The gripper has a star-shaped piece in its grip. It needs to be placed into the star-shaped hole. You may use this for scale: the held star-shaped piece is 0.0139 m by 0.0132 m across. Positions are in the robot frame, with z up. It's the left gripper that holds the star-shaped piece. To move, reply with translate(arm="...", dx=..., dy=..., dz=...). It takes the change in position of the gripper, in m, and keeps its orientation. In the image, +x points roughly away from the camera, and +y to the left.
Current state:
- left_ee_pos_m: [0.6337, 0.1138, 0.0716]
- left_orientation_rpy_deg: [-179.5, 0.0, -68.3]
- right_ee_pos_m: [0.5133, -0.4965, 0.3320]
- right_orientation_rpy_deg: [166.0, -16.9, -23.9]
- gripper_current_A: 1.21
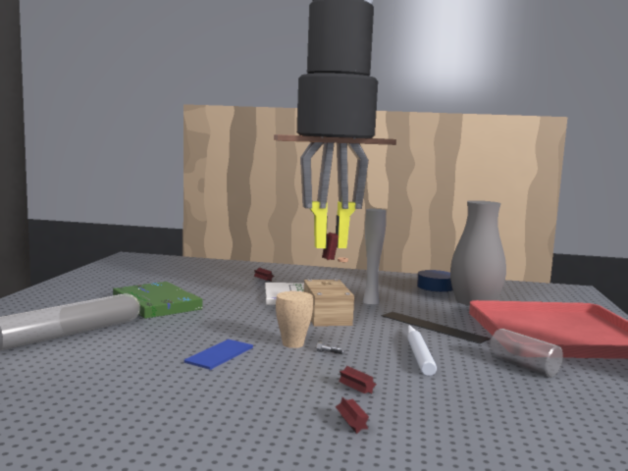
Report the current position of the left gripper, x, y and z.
[0.6337, 0.1138, 0.0716]

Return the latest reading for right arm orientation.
[166.0, -16.9, -23.9]

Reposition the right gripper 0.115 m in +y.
translate(arm="right", dx=0.0000, dy=0.1150, dz=0.0000)
